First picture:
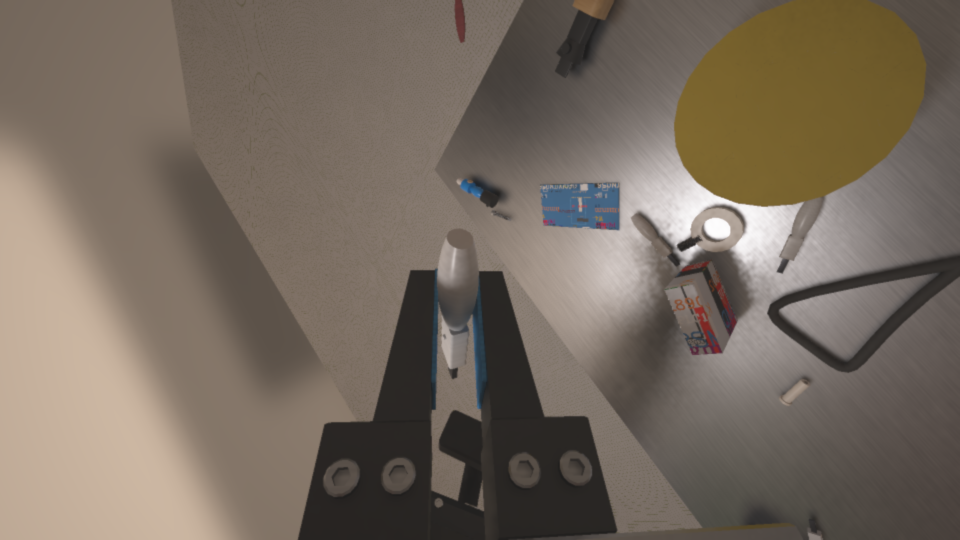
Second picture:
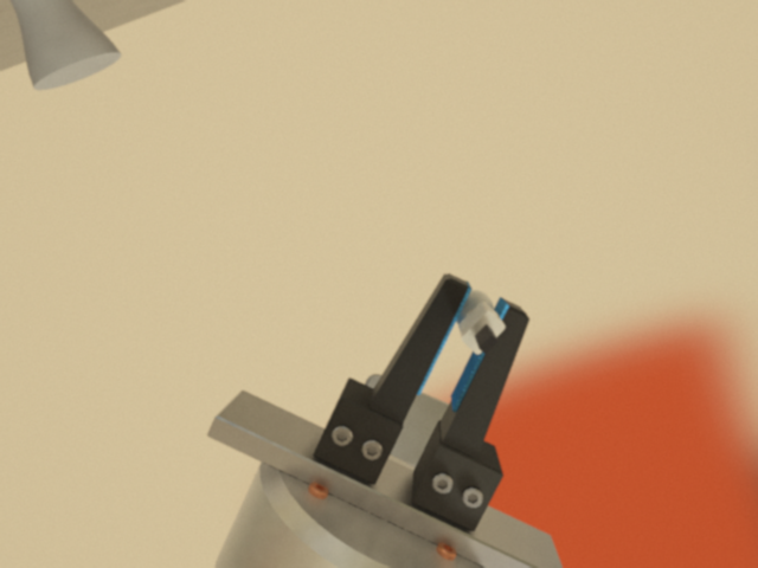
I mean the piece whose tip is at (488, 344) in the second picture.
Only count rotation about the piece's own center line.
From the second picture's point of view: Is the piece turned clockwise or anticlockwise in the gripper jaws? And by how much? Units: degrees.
clockwise, 18 degrees
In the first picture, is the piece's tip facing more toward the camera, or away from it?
away
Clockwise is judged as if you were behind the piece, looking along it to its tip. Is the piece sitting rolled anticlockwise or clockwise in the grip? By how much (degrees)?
anticlockwise, 18 degrees
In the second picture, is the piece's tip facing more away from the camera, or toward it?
toward
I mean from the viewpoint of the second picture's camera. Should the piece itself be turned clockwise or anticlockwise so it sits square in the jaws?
anticlockwise
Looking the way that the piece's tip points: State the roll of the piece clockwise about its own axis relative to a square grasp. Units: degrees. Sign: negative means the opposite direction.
-18
